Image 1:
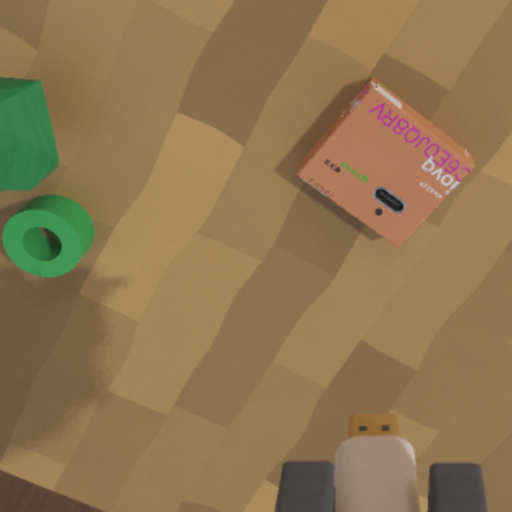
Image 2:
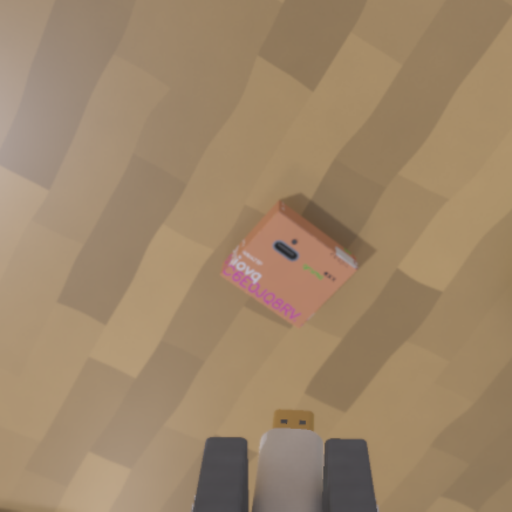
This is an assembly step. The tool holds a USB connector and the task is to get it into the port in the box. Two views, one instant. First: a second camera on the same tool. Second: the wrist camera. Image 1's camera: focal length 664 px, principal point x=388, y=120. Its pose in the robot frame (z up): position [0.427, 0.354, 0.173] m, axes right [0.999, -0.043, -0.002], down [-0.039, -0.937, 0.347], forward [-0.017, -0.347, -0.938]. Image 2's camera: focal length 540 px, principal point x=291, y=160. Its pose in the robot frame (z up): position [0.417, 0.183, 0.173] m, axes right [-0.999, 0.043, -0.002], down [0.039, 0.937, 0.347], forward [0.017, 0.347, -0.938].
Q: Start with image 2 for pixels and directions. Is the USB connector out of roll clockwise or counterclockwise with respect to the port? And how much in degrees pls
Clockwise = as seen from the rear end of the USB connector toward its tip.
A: counterclockwise, 39 degrees

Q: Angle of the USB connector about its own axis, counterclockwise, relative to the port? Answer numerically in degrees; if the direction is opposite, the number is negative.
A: 39

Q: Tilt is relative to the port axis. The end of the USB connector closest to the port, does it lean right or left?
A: It leans right.

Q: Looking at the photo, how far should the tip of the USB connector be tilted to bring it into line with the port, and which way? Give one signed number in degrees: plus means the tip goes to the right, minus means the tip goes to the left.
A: -3°

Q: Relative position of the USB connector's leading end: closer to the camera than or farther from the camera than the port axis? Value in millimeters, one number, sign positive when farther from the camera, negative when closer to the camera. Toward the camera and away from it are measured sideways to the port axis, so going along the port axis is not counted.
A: -3.3

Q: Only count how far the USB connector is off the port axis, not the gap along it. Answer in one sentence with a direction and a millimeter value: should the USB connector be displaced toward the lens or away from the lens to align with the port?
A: It should be displaced 3.3 mm away from the lens.

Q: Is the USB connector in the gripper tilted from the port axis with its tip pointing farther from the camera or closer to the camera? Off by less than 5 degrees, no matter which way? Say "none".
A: none
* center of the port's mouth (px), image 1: x=389, y=200
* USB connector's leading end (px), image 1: x=373, y=418
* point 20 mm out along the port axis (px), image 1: x=389, y=239
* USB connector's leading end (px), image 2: x=293, y=413
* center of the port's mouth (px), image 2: x=285, y=250
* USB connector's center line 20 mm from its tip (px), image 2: x=288, y=506
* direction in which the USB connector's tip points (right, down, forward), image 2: [0.05, -0.35, 0.93]
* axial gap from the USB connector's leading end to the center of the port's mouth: 71.7 mm
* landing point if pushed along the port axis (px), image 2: x=293, y=241
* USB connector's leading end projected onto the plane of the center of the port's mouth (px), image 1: x=379, y=211
